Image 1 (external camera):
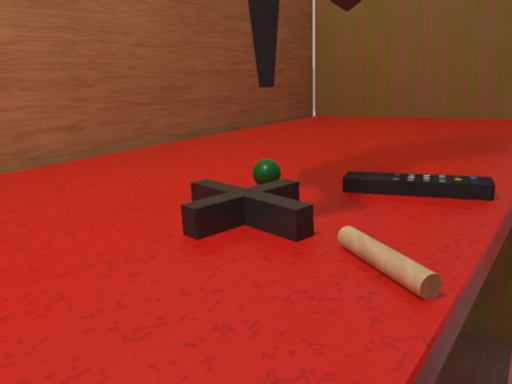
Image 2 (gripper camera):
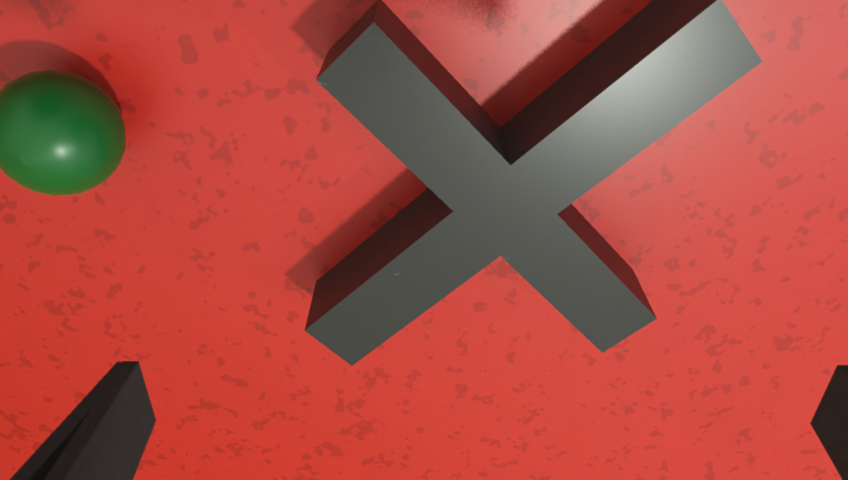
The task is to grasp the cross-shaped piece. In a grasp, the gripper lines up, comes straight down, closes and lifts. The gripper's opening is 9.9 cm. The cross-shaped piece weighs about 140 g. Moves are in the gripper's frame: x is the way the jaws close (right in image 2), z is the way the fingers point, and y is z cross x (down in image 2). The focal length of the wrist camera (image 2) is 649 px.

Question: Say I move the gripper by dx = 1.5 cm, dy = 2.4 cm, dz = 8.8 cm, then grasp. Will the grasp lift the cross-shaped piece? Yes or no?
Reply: No

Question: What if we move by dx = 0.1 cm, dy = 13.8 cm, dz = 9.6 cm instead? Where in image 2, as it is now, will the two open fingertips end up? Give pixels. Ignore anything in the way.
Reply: (318, 469) and (575, 470)
